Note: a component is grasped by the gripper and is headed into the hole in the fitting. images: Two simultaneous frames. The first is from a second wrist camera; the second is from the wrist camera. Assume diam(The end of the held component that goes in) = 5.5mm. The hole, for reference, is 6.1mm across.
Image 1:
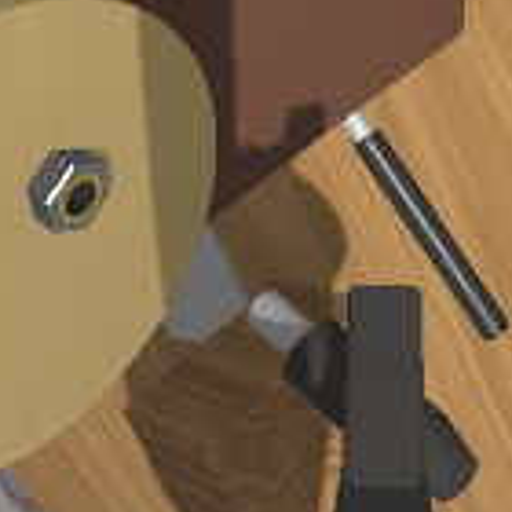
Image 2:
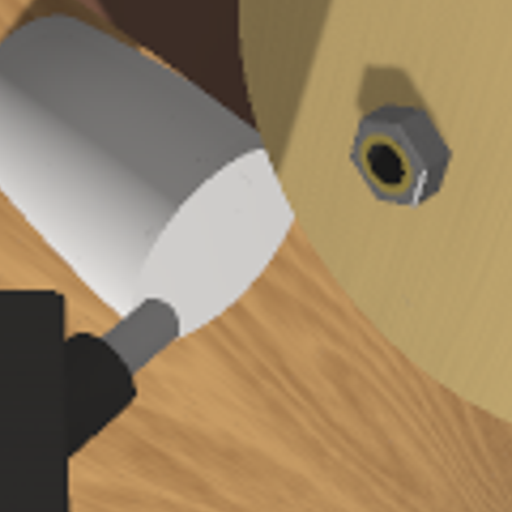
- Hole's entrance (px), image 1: x=80, y=198
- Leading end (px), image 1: x=259, y=304
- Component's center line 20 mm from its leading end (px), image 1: x=360, y=394
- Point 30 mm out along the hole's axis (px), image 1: x=219, y=294
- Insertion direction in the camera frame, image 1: [-0.76, -0.51, 0.39]
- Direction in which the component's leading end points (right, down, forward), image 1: [-0.67, -0.58, 0.46]
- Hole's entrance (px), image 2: x=385, y=164
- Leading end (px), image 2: x=165, y=314
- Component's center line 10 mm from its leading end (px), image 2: x=107, y=364
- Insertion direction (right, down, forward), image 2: [0.79, -0.48, 0.38]
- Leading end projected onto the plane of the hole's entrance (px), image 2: x=378, y=179
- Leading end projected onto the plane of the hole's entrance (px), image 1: x=79, y=182
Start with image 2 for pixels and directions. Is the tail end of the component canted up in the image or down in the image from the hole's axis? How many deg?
7 deg down
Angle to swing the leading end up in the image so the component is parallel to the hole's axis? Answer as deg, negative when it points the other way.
-7
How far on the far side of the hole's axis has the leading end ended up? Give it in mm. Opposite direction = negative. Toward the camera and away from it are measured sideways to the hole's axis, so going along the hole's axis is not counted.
+2.9
